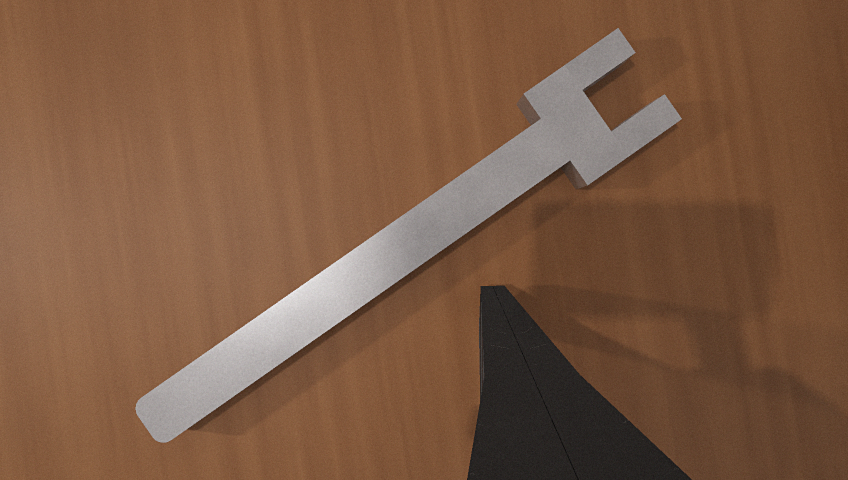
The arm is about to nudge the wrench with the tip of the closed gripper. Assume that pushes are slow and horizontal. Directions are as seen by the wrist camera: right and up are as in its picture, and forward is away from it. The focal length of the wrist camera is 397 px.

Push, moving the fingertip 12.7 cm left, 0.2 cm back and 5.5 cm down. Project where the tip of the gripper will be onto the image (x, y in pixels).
[128, 462]

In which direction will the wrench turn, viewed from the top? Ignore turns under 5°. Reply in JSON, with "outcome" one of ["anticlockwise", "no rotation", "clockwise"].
{"outcome": "no rotation"}

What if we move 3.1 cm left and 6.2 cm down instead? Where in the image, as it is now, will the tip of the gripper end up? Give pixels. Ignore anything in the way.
[403, 478]

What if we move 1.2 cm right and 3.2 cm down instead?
[525, 393]
